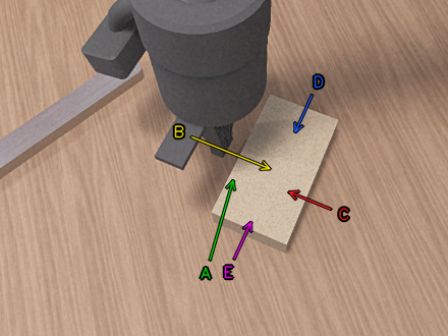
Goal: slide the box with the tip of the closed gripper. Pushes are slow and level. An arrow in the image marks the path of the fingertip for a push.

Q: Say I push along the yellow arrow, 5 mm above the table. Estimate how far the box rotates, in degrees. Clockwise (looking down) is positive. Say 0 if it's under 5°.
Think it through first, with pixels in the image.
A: The push goes from (191, 137) to (269, 168).
In the image, it goes mostly right.
The center of mass is at (277, 170).
The push's line passes through the center of mass.
Pushing right, through the center of mass, slides it with almost no turn.
Answer: 0
